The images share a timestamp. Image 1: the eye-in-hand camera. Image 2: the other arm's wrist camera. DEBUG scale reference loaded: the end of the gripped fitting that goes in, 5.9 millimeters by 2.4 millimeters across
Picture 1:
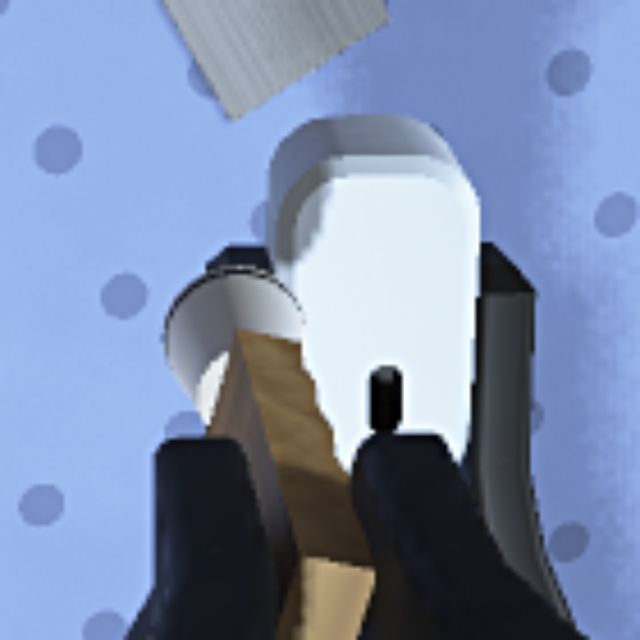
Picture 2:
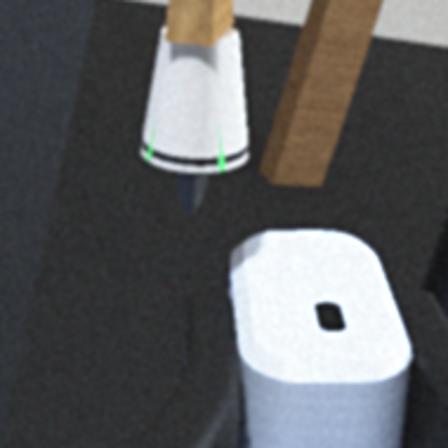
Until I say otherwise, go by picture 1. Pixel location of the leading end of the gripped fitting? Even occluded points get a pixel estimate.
(226,309)

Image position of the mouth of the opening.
(385,400)

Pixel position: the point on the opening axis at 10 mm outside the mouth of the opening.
(399,444)

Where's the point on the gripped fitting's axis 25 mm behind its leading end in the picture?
(258,423)

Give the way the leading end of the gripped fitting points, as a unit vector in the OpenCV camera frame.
[0.00, -0.36, 0.93]

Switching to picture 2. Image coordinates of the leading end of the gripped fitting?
(191,206)

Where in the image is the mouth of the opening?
(330,316)

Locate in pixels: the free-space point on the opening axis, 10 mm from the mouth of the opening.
(335,230)

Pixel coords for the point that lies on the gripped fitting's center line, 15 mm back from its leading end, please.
(198,76)

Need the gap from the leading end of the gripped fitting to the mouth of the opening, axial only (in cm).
0.76

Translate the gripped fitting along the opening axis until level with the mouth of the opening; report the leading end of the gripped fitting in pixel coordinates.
(192,267)

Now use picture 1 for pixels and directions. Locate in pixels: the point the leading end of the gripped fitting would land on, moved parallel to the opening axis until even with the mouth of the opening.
(223,280)

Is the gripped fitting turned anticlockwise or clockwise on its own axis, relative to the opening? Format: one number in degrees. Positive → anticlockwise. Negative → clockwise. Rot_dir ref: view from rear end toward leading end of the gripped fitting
-14

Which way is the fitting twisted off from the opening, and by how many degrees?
Clockwise, 14°

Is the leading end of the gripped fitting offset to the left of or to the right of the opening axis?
Left

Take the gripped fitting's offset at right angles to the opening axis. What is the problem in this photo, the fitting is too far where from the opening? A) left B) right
A

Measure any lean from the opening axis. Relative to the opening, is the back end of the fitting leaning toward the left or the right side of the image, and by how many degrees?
Toward the right side, 3 degrees

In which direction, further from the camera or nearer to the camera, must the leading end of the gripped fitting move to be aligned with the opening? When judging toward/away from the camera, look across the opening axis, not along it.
Further

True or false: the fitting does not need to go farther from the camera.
False

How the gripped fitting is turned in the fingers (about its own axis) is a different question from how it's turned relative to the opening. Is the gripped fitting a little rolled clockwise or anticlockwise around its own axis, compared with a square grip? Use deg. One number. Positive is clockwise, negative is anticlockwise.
+14

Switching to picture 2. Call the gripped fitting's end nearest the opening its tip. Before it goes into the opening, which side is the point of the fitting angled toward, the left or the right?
It's angled toward the left.
